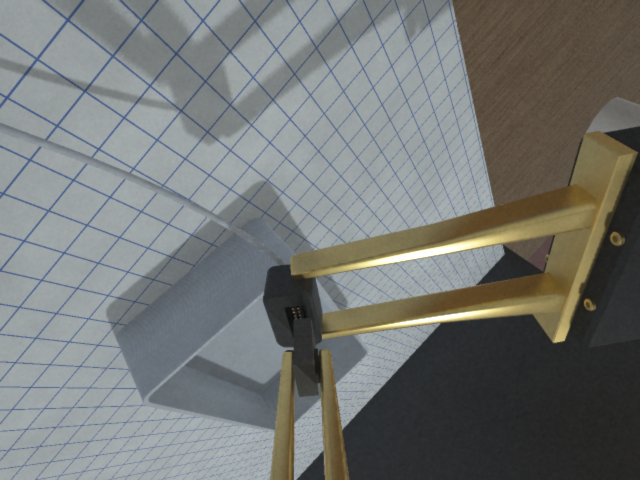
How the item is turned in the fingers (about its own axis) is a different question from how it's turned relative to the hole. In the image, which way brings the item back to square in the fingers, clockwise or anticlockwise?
clockwise

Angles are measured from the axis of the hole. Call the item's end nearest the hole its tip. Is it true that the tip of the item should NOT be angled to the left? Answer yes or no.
yes

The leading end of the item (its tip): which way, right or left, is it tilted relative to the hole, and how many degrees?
Left, 3°

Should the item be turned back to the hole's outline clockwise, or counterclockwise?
counterclockwise

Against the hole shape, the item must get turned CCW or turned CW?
CCW

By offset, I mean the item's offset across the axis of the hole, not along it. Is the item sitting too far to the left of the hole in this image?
No

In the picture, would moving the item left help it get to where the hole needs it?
Yes

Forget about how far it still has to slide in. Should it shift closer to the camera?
Yes

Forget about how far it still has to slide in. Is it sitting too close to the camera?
No

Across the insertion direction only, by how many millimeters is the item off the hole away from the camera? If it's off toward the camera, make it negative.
+2.2 mm
